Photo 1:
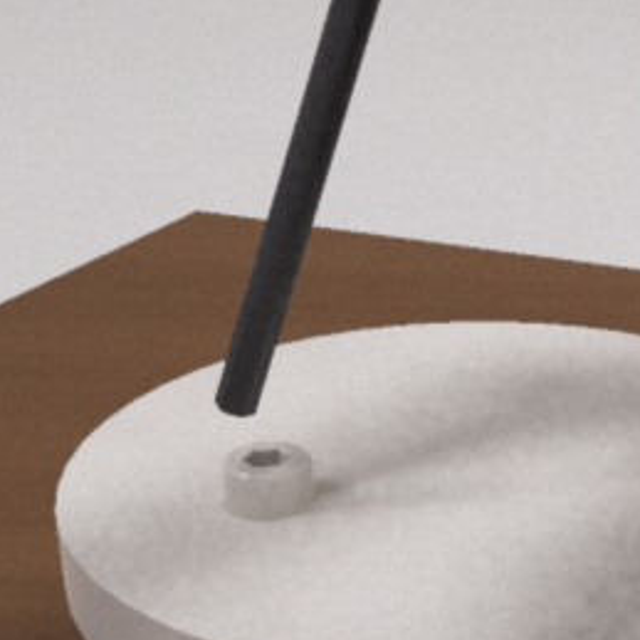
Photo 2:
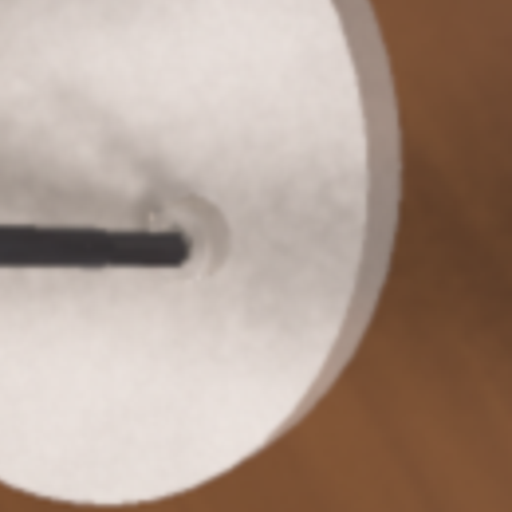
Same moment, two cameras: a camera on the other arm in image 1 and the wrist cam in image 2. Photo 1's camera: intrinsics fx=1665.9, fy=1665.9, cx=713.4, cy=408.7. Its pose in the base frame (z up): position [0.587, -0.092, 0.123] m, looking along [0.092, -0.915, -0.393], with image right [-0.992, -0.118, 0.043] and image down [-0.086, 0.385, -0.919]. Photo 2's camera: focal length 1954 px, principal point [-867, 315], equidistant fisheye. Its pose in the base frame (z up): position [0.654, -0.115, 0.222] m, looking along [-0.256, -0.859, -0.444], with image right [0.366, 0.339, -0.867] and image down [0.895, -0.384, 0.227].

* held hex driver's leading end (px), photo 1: [234, 410]
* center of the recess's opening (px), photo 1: [266, 457]
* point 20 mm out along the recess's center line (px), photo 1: [252, 246]
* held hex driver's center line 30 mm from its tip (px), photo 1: [331, 83]
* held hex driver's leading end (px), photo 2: [176, 250]
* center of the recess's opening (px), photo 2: [174, 245]
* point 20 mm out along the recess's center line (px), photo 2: [63, 290]
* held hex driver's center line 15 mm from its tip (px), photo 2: [60, 247]
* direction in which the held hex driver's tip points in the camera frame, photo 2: [0.97, 0.00, 0.24]
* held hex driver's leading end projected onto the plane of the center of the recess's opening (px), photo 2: [208, 236]
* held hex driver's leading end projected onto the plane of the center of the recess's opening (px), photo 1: [239, 475]

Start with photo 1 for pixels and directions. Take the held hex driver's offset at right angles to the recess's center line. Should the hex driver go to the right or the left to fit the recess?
It should go to the right.

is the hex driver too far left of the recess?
yes

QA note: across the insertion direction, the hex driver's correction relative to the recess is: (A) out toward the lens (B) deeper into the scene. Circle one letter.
B

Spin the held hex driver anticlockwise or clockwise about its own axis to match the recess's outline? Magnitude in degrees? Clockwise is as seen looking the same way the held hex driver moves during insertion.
anticlockwise, 12.5°

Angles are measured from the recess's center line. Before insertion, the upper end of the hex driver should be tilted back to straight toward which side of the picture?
Left

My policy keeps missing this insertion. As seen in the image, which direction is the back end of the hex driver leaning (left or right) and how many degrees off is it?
Right, 18.6 degrees
